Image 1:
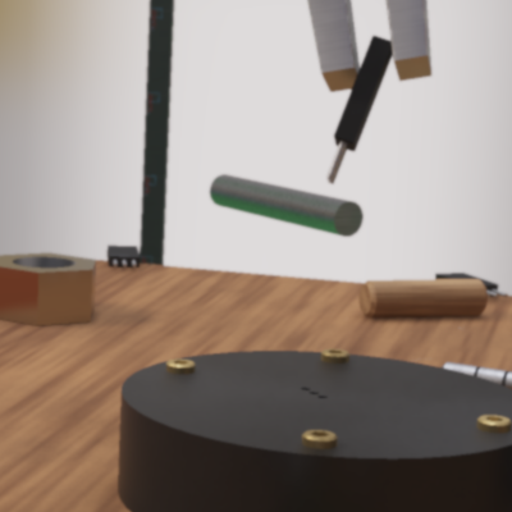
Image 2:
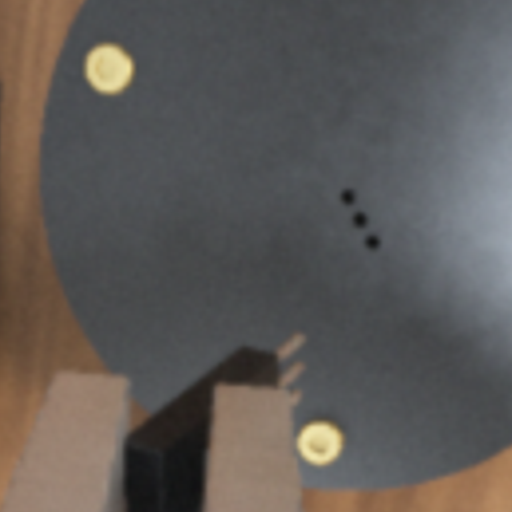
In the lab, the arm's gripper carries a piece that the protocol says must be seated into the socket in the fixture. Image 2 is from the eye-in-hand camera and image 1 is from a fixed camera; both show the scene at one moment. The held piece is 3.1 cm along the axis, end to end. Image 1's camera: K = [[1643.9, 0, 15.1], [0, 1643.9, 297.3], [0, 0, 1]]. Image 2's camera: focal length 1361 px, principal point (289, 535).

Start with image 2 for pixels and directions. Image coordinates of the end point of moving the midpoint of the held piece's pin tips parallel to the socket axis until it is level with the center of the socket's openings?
(352, 302)
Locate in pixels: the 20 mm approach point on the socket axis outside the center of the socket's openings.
(338, 237)
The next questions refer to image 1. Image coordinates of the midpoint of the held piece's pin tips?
(329, 181)
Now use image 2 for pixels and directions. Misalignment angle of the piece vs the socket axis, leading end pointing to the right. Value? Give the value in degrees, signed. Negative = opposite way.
+18
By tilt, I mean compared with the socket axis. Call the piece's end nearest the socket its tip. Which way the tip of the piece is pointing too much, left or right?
It points too much to the right.
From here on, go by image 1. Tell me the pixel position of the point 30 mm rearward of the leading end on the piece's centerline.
(381, 49)
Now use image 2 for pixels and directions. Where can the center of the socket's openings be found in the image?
(360, 219)
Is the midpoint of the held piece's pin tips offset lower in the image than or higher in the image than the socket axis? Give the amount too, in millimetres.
lower, 11.4 mm
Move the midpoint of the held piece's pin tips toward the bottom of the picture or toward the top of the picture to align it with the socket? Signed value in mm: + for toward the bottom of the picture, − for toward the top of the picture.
-11.4
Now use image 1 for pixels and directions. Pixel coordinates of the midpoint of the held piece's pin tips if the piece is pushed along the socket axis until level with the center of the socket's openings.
(317, 380)
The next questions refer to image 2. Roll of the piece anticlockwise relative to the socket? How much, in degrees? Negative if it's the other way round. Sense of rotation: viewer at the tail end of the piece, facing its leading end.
-37
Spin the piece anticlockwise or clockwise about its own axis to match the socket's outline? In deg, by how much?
anticlockwise, 37°
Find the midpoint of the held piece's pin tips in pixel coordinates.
(297, 366)
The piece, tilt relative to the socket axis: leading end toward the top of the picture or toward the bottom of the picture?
up
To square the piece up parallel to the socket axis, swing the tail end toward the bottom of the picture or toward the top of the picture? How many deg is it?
up, 13°
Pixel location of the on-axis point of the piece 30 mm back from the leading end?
(149, 492)
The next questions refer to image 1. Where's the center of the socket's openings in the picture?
(314, 392)
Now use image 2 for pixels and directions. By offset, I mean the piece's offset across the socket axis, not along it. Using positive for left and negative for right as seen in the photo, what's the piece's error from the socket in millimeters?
+0.9 mm
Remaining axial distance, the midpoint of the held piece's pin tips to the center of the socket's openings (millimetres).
43.8 mm
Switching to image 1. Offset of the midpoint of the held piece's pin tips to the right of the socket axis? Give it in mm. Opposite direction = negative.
+0.6
